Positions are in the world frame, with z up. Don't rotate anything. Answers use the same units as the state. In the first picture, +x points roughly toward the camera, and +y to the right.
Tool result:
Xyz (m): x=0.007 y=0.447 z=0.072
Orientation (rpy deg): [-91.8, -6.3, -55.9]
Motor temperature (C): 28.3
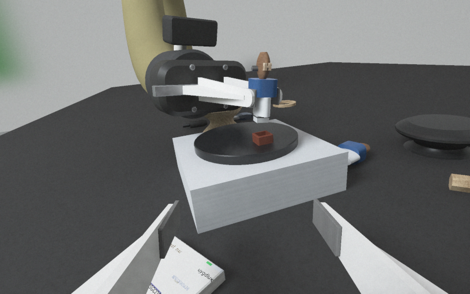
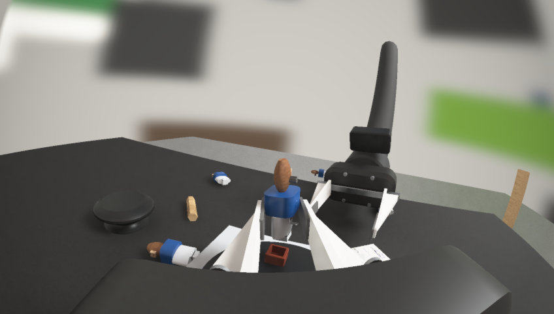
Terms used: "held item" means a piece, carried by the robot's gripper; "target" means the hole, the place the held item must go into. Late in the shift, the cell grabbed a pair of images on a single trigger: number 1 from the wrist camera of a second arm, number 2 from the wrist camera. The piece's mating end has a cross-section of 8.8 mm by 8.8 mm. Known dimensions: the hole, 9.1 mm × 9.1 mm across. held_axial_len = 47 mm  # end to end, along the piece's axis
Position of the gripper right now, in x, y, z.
x=0.007 y=0.447 z=0.072

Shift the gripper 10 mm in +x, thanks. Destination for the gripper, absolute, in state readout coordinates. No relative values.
x=0.017 y=0.447 z=0.072
